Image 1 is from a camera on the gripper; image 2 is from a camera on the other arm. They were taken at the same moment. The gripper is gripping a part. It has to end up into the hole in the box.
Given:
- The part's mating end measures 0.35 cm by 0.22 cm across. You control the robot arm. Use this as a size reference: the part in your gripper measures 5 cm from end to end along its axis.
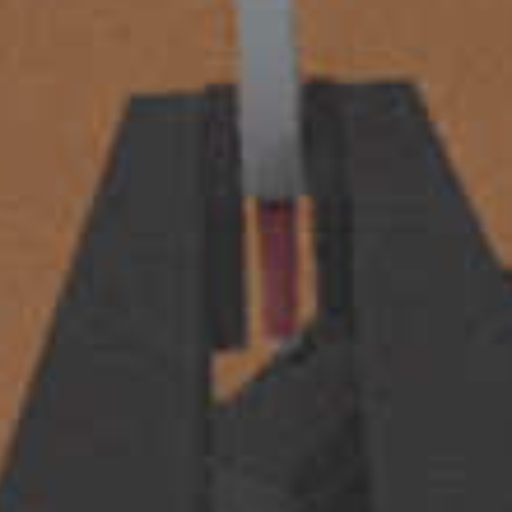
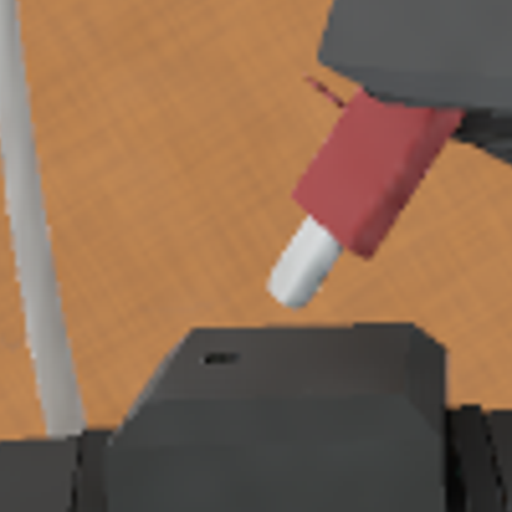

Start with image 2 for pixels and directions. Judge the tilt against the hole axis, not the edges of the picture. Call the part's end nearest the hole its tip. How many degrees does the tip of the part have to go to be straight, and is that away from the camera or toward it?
4°, toward the camera
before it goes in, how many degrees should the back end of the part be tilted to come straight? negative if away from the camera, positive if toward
-4°
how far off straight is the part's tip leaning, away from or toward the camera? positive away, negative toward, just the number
+4°
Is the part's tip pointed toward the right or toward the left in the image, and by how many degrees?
Toward the left, 35°
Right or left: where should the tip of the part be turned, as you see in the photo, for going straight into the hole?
right
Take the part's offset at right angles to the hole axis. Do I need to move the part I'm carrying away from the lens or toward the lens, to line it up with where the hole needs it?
I need to move it away from the lens.
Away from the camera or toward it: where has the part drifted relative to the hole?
Toward it
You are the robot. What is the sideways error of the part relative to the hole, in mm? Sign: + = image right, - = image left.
+4.0 mm
